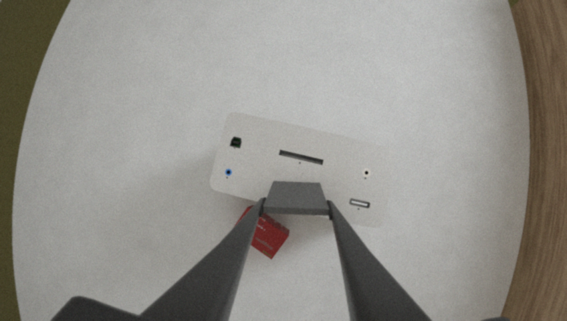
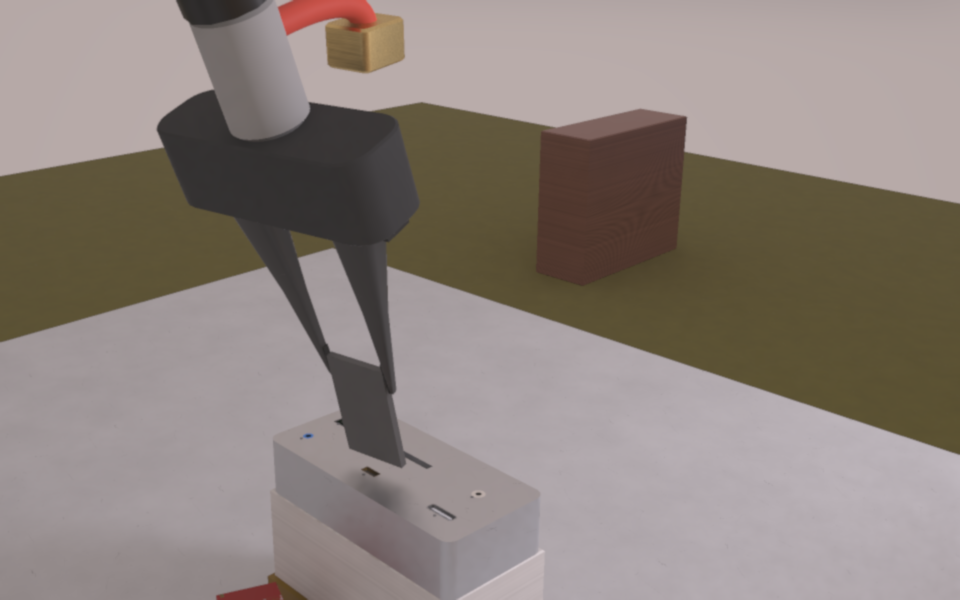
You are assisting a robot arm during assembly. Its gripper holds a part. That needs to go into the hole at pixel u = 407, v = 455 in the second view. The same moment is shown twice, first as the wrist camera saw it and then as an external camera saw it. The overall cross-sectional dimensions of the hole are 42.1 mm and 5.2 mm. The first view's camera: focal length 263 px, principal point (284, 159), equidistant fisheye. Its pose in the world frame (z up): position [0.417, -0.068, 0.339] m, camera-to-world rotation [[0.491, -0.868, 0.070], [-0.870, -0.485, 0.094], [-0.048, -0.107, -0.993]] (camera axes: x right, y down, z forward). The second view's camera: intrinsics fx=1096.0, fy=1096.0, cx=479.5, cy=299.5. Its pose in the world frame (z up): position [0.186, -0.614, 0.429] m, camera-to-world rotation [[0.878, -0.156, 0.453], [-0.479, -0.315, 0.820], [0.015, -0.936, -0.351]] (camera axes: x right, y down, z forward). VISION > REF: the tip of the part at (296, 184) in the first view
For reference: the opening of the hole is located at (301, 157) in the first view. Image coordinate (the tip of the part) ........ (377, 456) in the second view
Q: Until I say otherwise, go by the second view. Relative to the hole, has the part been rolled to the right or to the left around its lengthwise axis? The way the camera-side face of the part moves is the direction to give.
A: Right

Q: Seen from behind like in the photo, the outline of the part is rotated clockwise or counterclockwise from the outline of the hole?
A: counterclockwise

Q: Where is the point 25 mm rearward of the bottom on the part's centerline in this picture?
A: (370, 424)

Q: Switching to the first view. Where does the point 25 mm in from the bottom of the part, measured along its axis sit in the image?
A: (296, 191)

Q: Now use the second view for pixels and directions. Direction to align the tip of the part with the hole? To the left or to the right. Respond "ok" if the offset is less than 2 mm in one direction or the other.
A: Right

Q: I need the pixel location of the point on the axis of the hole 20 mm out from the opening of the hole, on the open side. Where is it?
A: (407, 427)

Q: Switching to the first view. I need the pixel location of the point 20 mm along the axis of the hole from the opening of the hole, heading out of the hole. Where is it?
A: (301, 154)

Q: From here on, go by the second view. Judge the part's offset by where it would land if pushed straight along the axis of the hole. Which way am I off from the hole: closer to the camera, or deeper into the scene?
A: Closer to the camera.

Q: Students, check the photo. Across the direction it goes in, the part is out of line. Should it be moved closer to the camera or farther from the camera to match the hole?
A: Farther

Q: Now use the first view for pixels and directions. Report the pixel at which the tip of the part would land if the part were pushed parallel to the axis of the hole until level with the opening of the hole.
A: (296, 184)

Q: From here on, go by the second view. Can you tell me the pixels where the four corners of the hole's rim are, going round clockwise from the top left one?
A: (382, 445), (389, 442), (432, 466), (426, 469)

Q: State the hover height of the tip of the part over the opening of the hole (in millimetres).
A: 9.7

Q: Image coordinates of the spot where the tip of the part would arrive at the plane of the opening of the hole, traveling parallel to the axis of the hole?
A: (377, 470)

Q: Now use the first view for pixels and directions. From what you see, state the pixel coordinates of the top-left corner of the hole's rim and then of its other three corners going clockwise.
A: (279, 149), (323, 159), (322, 165), (278, 154)

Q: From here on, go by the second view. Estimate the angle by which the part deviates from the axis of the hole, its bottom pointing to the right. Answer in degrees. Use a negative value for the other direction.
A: +9

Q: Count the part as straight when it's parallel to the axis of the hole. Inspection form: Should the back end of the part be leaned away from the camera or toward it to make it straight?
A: The back end should be leaned 11° away from the camera.

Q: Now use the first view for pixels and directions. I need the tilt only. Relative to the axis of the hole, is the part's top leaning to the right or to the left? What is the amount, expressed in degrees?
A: 0°
